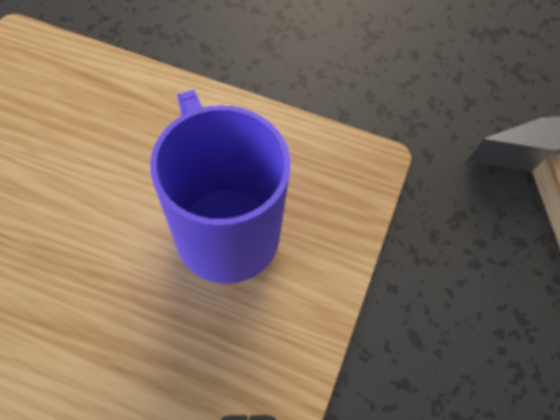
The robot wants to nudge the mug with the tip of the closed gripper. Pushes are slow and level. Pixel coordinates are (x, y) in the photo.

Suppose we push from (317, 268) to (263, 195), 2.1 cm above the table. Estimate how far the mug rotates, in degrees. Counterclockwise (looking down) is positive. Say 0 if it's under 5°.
28
